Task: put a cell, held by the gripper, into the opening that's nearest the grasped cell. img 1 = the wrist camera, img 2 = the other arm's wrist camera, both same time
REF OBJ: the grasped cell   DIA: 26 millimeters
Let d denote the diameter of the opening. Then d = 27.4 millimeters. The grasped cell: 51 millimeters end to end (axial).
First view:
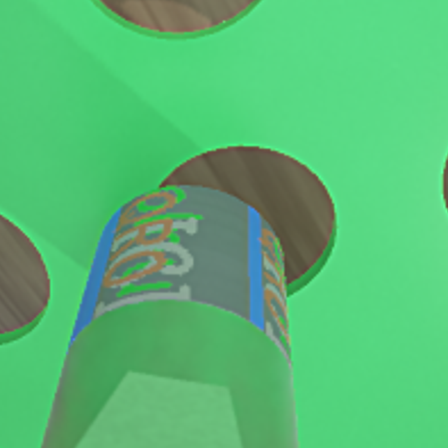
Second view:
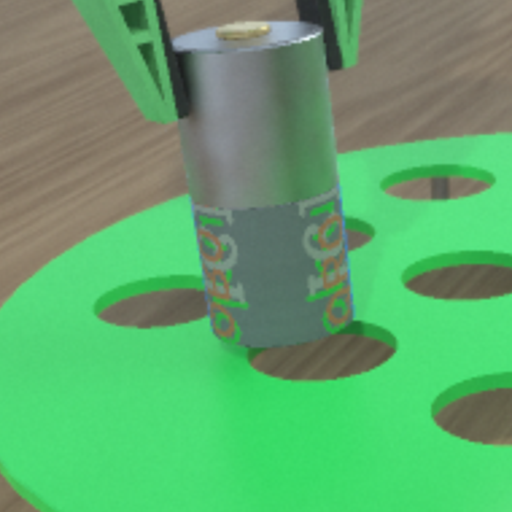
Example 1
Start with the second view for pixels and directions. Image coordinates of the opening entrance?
[322, 348]

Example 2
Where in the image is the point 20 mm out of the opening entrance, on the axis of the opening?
[311, 242]

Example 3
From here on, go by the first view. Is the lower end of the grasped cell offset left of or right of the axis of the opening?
Left

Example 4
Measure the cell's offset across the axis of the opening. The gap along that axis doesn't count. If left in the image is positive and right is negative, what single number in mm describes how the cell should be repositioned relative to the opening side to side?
-7.4 mm

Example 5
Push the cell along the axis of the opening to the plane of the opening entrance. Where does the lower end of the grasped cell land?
[190, 250]

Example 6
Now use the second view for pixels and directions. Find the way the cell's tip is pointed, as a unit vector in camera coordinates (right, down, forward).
[0.08, 0.87, 0.49]

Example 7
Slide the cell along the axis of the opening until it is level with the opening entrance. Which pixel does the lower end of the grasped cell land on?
[285, 342]

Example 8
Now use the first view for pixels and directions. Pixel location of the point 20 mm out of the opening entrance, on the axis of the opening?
[249, 321]

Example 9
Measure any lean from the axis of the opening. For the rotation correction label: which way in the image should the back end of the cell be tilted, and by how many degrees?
Right, 3°

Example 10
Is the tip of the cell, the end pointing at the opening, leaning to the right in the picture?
Yes

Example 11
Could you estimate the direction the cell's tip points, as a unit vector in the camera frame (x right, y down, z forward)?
[-0.07, -0.32, 0.94]

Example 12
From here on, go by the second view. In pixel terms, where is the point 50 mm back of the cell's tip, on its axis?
[243, 34]

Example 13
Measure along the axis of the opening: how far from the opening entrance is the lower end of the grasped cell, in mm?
3.9 mm

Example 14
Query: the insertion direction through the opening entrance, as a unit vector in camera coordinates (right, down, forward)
[0.05, 0.85, 0.53]

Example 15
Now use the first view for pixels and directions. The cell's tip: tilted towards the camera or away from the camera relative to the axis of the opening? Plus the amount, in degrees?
0°

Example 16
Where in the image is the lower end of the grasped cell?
[189, 265]

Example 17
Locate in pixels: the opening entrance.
[241, 232]

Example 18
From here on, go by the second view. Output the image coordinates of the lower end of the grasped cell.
[283, 322]

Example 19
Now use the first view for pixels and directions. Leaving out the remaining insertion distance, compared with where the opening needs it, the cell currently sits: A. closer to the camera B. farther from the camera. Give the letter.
B

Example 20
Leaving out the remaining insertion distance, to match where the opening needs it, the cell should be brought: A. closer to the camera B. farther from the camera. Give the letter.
A

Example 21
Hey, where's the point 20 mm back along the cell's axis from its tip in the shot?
[180, 361]
